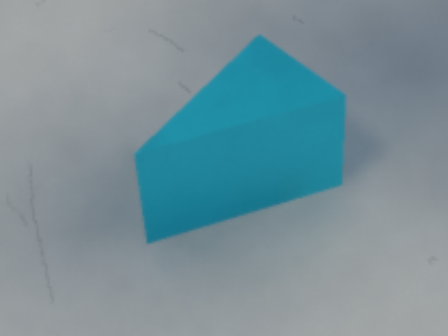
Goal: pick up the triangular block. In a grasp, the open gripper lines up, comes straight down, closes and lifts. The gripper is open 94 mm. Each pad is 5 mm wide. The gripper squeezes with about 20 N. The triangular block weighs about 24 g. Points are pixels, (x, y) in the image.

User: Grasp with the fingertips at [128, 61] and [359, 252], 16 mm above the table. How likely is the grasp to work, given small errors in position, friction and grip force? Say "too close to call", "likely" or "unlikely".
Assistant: likely
